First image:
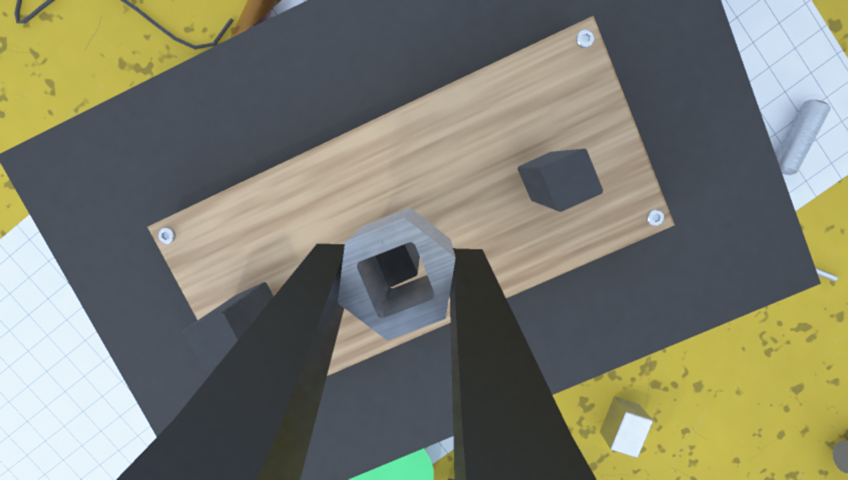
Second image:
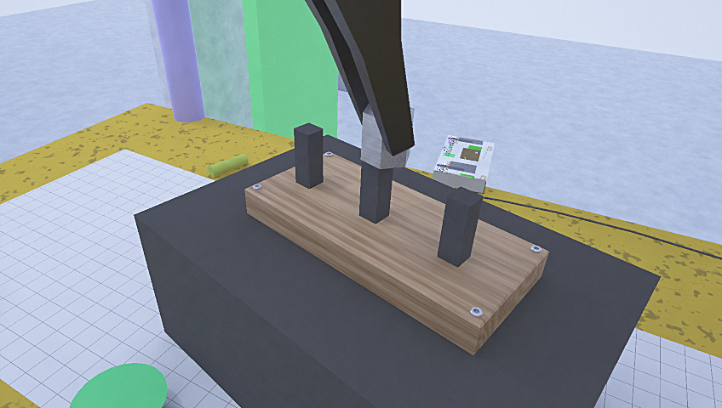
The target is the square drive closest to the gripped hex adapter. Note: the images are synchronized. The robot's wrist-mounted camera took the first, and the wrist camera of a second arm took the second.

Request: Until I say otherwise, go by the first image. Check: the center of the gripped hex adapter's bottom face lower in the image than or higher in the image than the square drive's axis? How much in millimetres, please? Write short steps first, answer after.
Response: Leading end at (403, 257), square drive at (387, 263)
Gap along the axis ≈ 2.2 mm
Pushed straight on, it lands at (403, 256)
Its miss has a component of 7.3 px toward the top of the picture
Scale that way ≈ 3.71 px/mm
Offset = 7.3 / 3.71 = 2.0 mm
So: 2.0 mm higher
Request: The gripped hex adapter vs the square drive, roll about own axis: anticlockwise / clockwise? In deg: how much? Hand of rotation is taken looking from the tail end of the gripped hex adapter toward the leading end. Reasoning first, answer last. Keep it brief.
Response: Across its leading end, its midline runs from (358, 274) to (447, 240)
Matched to the square drive, that would run from (359, 277) to (446, 238)
So it's rolled about 3° clockwise
So: 3° clockwise
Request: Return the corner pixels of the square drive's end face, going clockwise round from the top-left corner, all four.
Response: (355, 251), (398, 231), (419, 275), (375, 294)
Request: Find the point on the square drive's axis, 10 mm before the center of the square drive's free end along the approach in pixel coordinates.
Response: (383, 271)
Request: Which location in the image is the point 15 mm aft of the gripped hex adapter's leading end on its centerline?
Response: (399, 269)
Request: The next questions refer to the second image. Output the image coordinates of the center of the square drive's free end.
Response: (378, 158)
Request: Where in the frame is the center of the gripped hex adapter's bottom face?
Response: (385, 157)
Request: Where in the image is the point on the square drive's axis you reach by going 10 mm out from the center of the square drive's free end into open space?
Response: (379, 141)
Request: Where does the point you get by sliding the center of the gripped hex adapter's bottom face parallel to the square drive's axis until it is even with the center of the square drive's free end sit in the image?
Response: (385, 161)
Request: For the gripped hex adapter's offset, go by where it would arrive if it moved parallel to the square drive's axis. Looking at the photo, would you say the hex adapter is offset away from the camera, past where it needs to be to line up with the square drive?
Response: No
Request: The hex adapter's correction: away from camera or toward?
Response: Away from the camera.
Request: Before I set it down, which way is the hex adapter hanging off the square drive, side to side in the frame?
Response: Right
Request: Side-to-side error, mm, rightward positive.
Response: 3.8 mm
